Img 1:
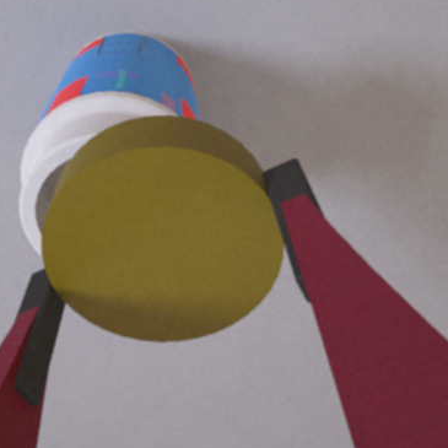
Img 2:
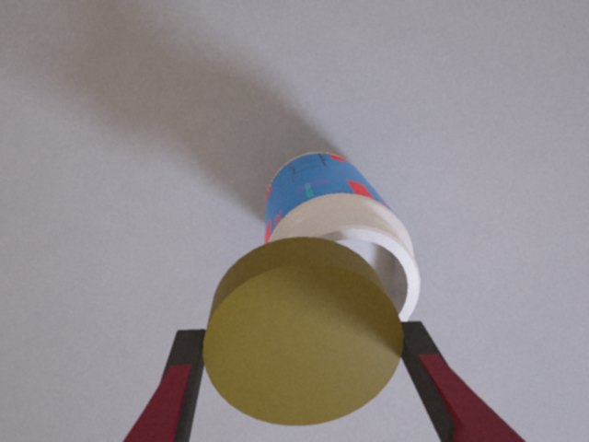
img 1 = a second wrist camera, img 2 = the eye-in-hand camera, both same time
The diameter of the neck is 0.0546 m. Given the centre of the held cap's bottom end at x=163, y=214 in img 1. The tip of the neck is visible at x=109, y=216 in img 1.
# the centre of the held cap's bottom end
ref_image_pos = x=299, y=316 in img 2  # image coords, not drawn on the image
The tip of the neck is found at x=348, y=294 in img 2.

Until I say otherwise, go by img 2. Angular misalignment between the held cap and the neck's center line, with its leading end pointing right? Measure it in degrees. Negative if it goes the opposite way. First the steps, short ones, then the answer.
Leading end at x=299, y=316
10 mm back along its center line: x=302, y=335
If it were straight, that would be at x=301, y=335
The difference has a component of 0.6 px right
At about 3.19 px/mm, that's 0.6 / 3.19 = 0.2 mm
Its tail end leans asin(0.2 / 10) = 1° that way, so its leading end points left
So: -1

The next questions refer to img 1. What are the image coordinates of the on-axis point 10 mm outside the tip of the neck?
x=106, y=236

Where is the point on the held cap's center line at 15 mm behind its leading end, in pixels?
x=162, y=247

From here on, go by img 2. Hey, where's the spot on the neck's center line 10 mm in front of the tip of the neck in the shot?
x=353, y=310

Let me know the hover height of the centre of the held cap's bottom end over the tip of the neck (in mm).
12.2 mm

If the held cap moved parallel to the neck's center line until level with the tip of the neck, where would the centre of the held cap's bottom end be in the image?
x=297, y=295

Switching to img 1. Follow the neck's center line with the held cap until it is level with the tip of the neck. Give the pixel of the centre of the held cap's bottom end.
x=163, y=191

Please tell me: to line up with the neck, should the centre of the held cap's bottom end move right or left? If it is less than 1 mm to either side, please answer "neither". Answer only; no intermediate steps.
Left

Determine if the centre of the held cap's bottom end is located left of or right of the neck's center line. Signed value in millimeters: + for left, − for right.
-15.4

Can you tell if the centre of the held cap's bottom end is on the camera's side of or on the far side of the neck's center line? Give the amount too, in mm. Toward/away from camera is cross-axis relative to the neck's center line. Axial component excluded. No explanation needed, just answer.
Camera's side, 10.6 mm
